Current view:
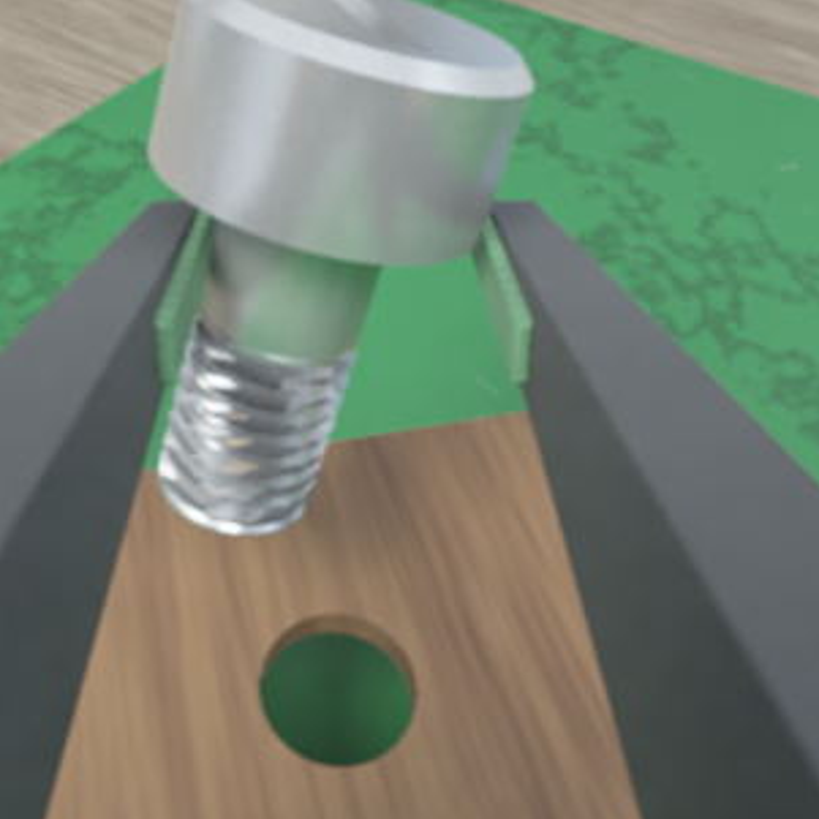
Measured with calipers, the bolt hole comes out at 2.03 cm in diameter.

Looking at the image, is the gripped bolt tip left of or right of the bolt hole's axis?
Left
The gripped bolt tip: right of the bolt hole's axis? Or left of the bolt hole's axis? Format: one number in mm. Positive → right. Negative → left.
-15.8
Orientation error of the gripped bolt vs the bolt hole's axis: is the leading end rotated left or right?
Left
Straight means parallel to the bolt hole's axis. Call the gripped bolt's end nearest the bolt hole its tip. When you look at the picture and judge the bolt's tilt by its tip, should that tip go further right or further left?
The tip should go further right.
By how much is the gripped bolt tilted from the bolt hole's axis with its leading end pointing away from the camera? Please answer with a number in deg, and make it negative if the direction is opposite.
-15
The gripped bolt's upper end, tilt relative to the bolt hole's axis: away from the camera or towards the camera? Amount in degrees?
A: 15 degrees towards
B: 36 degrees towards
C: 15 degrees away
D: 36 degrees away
C
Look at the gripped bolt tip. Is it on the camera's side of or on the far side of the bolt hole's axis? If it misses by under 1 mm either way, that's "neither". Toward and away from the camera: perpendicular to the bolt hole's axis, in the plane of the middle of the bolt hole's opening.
Far side
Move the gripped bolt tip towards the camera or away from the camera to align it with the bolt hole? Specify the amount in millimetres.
14.5 mm towards
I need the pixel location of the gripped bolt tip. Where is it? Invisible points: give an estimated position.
[232, 487]
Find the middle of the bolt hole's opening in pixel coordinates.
[338, 685]
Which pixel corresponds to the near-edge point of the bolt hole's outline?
[334, 767]
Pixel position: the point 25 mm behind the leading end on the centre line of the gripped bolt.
[280, 317]
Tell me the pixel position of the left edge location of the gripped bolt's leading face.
[162, 470]
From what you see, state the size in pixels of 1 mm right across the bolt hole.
7.9
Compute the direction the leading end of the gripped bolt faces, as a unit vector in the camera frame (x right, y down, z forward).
[-0.26, 0.89, 0.36]
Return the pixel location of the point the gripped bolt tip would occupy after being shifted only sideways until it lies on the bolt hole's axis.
[352, 600]
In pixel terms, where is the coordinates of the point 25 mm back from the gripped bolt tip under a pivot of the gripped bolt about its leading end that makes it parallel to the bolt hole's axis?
[237, 345]
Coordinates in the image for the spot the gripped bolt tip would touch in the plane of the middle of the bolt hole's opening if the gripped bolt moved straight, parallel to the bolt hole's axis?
[229, 575]
